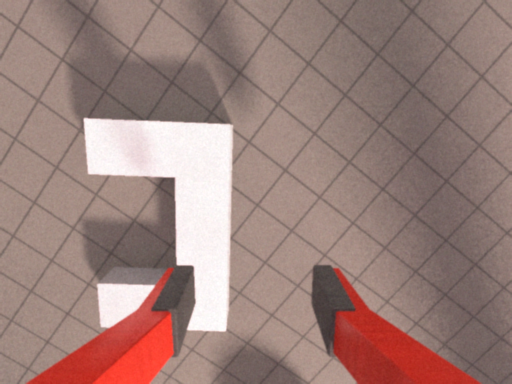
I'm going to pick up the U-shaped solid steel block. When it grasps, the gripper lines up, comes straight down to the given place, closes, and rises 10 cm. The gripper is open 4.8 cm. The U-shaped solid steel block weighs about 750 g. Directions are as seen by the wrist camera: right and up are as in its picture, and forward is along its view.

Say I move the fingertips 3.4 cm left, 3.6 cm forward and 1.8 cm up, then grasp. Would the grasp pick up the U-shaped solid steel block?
Yes.

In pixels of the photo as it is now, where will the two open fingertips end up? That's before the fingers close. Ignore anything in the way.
(145, 229) and (235, 230)
